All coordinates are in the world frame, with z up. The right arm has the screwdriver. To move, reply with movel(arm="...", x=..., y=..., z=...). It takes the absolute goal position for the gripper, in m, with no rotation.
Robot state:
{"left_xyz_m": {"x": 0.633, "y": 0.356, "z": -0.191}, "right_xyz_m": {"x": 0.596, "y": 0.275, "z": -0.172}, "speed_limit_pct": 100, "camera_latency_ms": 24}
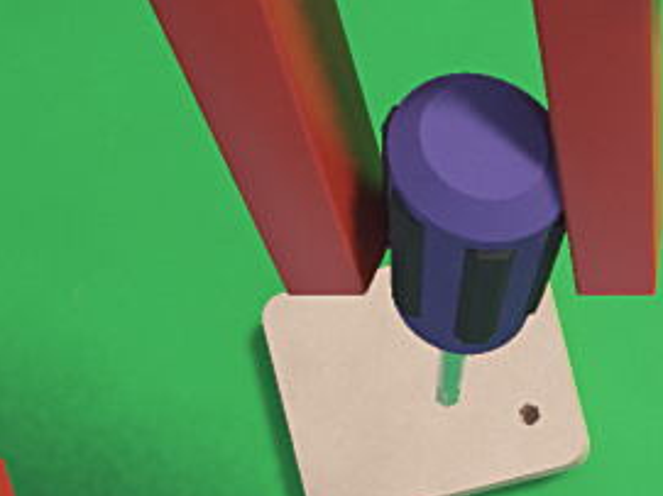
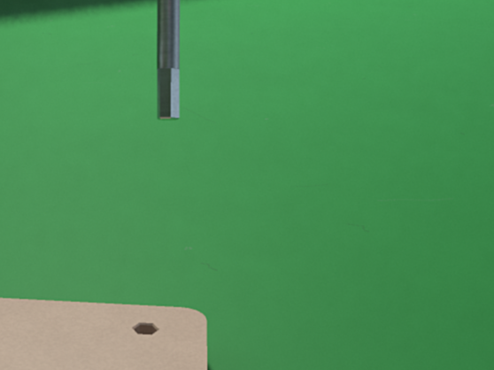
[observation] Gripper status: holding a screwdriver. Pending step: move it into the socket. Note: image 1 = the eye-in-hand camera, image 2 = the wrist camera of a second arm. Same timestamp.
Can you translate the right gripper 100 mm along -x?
movel(arm="right", x=0.496, y=0.275, z=-0.172)
